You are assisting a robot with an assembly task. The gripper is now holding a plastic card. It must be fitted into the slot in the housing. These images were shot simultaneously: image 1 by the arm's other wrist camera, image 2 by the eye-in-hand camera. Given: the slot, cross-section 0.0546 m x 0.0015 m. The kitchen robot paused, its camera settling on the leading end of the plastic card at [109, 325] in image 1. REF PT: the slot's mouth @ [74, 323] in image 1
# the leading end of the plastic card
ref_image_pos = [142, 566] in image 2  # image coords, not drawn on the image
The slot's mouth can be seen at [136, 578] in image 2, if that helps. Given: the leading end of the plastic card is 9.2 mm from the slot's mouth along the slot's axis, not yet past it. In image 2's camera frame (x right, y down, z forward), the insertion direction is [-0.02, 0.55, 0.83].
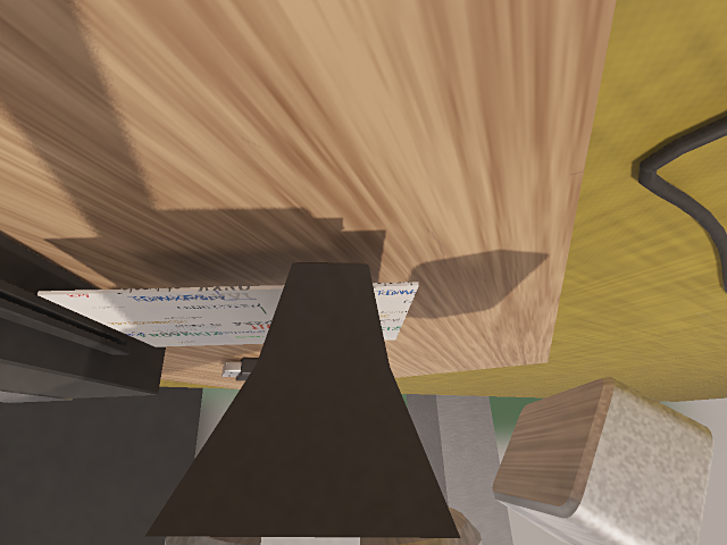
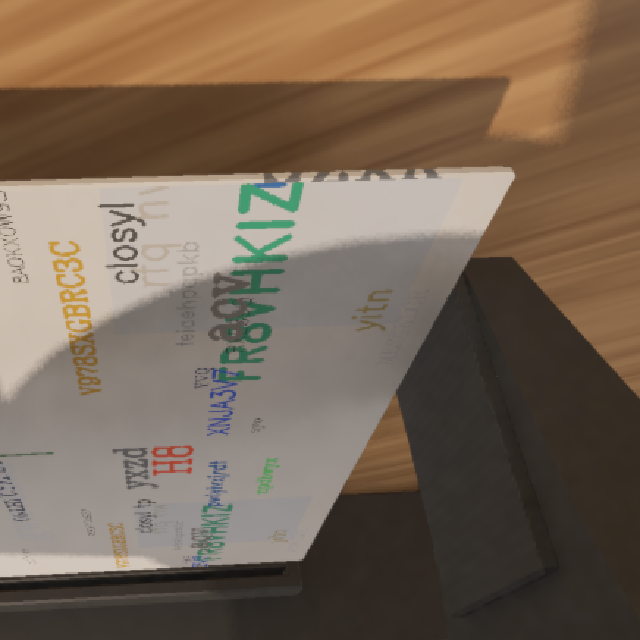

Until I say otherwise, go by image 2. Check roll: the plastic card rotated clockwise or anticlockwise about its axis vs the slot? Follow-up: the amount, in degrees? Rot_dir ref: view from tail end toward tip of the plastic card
0 degrees

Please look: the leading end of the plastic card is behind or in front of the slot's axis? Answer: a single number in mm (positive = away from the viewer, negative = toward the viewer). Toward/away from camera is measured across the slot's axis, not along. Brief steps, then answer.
Image 2: tip at [142, 566], slot at [136, 578]
Image 1: tip at [109, 325], slot at [74, 323]
Let g be the gap along the axis, d the offset away from image 2's camera, and s the offset to the right in image 2
s ≈ 1.3 mm
In image 2 it looks 1.7 mm out along the axis: 0.27 g + 0.96 d - 0.02 s = 1.7
In image 1 it looks 8.1 mm out along the axis: 0.82 g + 0.13 d + 0.56 s = 8.1
Solving: g = 9.1 mm, d = -0.8 mm
=> -0.8

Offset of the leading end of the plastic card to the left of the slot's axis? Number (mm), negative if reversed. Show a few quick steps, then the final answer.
Tip at [142, 566], slot at [136, 578]
Gap along the axis ≈ 9.2 mm
Pushed straight in, it lands at [144, 581]
Its miss has a component of 7.2 px to the right
Scale that way ≈ 5.6 px/mm
Offset = 7.2 / 5.6 = 1.3 mm
=> -1.3

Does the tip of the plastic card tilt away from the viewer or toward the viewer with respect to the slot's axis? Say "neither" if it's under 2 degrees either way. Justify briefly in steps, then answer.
If it were straight, the plastic card would be seen about 17° from end-on
It's seen about 16° from end-on
Its tail end leans 17 - 16 = 1° toward the viewer, so its tip points away from the viewer
=> neither
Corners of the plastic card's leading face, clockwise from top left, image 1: [42, 293], [153, 343], [152, 346], [41, 297]
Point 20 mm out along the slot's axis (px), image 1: [145, 320]
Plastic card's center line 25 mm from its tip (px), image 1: [196, 322]
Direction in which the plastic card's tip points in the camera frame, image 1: [-1.00, 0.02, -0.03]
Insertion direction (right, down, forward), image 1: [-1.00, 0.03, -0.04]
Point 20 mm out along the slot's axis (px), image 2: [132, 542]
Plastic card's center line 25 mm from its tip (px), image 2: [137, 514]
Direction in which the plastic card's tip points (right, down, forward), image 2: [-0.02, 0.55, 0.84]
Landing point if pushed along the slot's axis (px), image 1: [76, 326]

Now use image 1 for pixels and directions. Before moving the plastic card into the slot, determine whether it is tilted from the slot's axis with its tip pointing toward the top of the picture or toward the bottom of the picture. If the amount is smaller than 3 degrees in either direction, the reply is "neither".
neither
